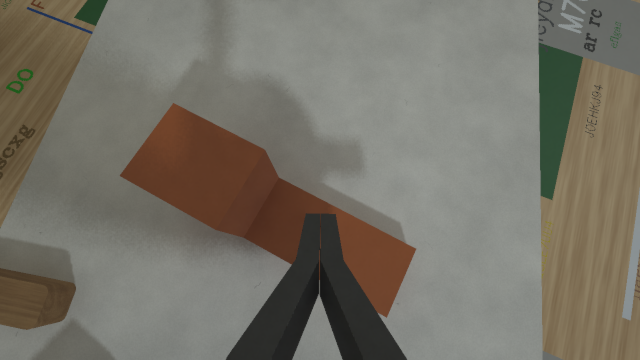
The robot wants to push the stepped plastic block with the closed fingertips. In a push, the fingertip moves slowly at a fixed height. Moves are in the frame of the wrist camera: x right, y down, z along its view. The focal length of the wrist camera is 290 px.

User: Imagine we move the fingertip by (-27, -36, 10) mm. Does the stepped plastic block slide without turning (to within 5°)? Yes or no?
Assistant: No
